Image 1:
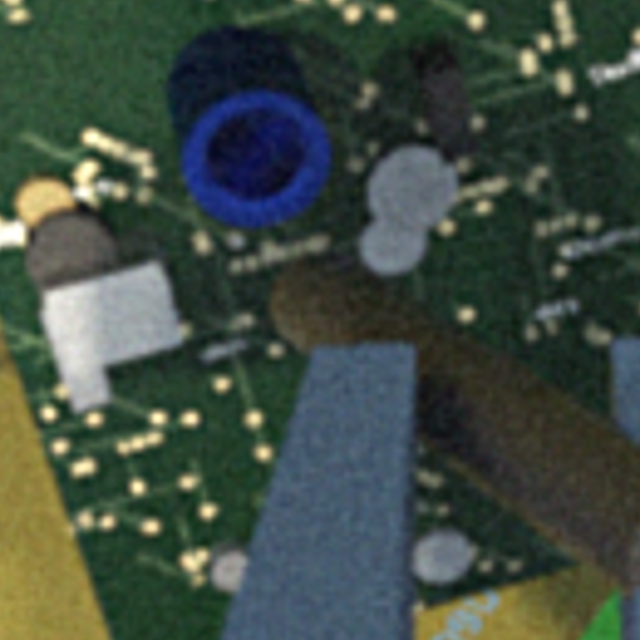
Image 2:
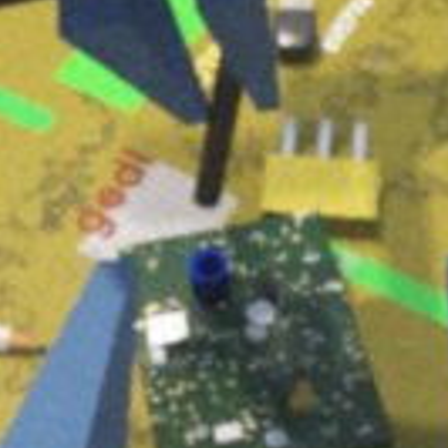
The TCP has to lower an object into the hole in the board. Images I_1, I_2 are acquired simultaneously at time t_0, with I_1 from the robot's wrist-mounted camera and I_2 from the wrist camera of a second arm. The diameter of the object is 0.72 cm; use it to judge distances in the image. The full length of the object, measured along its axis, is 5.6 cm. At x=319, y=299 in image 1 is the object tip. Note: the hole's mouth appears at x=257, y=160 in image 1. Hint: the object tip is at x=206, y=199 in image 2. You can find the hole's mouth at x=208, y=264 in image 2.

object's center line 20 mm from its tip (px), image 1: x=427, y=374
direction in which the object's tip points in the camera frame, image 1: [-0.38, -0.30, 0.88]
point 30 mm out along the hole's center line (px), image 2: x=203, y=200
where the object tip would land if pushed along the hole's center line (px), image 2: x=211, y=258
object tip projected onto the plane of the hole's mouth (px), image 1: x=264, y=135
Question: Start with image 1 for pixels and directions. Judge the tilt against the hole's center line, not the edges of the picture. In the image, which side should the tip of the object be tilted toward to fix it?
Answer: Right
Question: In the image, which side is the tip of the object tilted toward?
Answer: Left
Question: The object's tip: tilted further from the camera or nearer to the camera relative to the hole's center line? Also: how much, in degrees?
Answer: 10° further
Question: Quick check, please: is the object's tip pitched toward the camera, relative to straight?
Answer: No
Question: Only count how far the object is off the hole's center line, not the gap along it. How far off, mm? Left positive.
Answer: -1.2 mm
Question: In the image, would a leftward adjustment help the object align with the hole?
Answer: Yes
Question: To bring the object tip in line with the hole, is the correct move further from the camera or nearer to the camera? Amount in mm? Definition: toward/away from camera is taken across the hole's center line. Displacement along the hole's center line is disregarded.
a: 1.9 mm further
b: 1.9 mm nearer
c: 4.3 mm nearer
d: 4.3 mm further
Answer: a
